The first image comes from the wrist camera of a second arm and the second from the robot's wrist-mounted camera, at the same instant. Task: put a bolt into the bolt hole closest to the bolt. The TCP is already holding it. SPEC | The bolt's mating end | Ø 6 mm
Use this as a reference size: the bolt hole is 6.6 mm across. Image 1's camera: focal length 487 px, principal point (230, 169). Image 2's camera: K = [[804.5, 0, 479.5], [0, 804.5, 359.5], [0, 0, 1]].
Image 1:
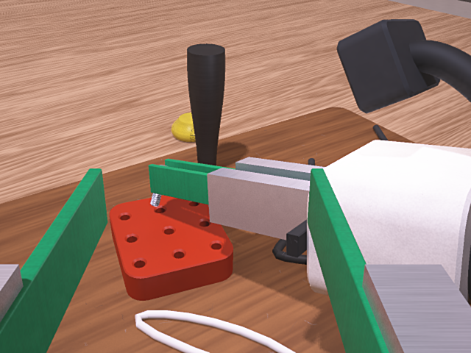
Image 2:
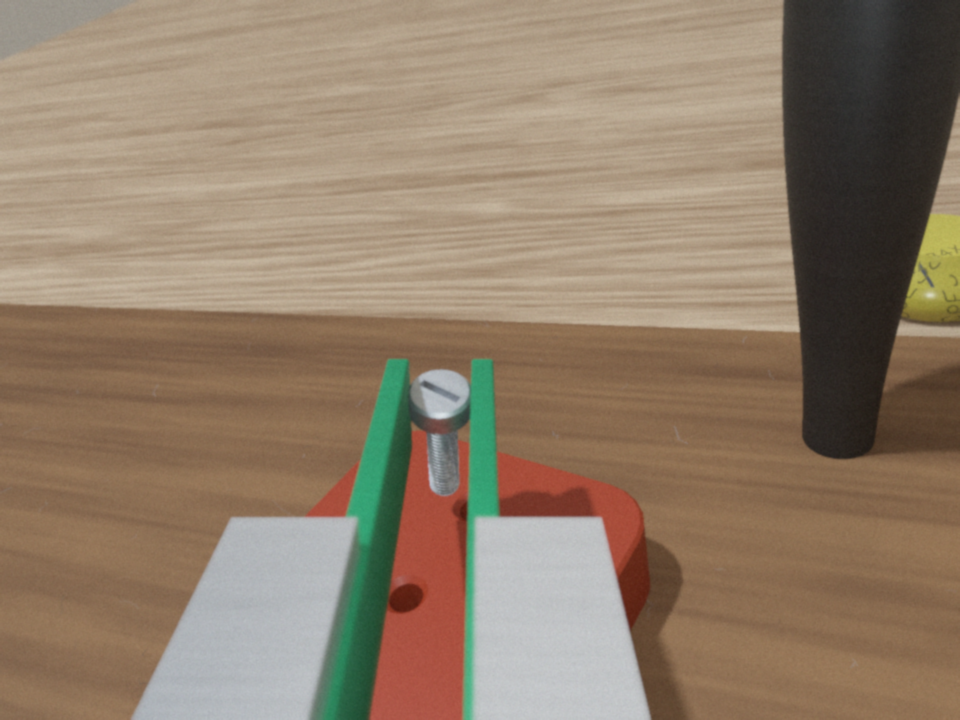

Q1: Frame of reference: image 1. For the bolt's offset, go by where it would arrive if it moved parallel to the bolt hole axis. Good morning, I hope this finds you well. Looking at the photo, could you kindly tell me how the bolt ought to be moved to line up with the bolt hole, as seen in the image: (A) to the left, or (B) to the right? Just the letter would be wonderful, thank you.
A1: B

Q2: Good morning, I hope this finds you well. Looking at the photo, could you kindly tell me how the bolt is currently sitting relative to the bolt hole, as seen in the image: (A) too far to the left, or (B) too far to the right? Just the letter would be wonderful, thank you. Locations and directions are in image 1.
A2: A

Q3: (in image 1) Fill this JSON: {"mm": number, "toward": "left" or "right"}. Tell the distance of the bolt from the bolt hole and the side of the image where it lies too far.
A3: {"mm": 3.3, "toward": "left"}

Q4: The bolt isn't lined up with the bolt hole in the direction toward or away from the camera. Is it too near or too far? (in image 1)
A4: Too near

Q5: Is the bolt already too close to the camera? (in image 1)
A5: Yes

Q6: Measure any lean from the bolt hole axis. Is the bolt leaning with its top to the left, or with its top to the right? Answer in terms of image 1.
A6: Top to the right
